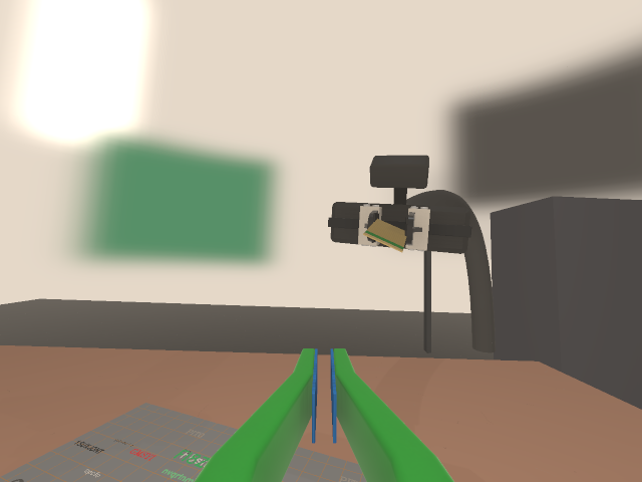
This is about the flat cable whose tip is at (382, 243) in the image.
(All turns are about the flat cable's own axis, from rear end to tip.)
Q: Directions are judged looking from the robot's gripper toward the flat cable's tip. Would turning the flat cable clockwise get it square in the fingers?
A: yes
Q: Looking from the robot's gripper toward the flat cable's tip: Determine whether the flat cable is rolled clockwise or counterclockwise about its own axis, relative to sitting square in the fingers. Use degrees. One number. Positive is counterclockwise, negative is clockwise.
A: 21
